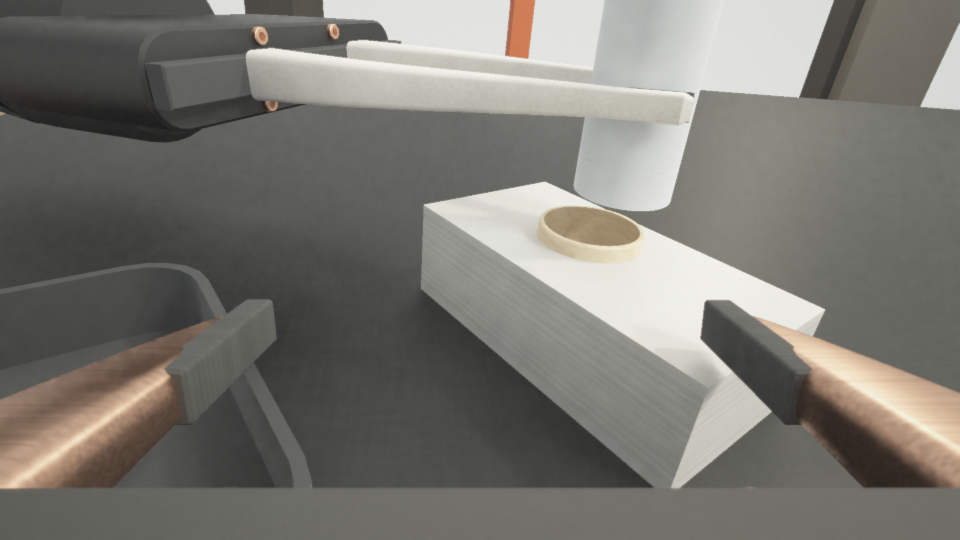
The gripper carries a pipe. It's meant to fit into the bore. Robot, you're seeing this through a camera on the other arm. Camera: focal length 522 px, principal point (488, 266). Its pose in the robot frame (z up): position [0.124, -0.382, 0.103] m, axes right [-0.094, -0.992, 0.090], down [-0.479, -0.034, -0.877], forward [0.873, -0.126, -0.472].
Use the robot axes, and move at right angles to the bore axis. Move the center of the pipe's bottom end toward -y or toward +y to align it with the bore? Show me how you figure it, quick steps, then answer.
Move to the right ≈ -6.2 mm, along [-0.36, -0.93, 0.00]
Move away from the viewer ≈ -3.2 mm, along [0.93, -0.36, 0.00]
y: -6.2 × -0.93 + -3.2 × -0.36 = 6.9 mm
=> +y

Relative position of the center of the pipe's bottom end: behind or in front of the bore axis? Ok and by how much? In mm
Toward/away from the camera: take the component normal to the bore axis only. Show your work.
Tip at (621, 191), bore at (591, 224)
Gap along the axis ≈ 10.2 mm
Pushed straight in, it lands at (613, 224)
Its miss has a component of 4.1 px away from the viewer
Scale that way ≈ 1.29 px/mm
Offset = 4.1 / 1.29 = 3.2 mm
=> 3.2 mm behind

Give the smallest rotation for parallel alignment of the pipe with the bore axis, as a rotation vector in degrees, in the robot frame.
[1, 1, 0]

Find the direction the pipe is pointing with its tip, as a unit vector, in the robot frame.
[0.02, -0.01, -1.00]

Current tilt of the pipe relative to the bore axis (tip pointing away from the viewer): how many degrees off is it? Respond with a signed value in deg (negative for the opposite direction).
+1

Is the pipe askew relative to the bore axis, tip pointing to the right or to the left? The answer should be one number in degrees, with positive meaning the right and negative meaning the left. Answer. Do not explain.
0

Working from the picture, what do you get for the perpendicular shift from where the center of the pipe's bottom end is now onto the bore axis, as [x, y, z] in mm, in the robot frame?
[-0.7, 6.9, 0.0]

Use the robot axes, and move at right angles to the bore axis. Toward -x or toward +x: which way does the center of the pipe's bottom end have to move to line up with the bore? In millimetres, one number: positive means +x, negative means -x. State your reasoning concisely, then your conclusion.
Move to the right ≈ -6.2 mm, along [-0.36, -0.93, 0.00]
Move away from the viewer ≈ -3.2 mm, along [0.93, -0.36, 0.00]
x: -6.2 × -0.36 + -3.2 × 0.93 = -0.7 mm
=> -0.7
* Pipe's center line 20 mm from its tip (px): (636, 120)
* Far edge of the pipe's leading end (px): (623, 177)
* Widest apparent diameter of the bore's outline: 97 px
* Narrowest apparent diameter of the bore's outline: 36 px
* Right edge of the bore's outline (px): (640, 234)
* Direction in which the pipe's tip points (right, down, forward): [-0.08, 0.87, 0.49]
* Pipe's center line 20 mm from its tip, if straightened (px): (637, 120)
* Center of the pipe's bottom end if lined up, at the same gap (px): (598, 191)
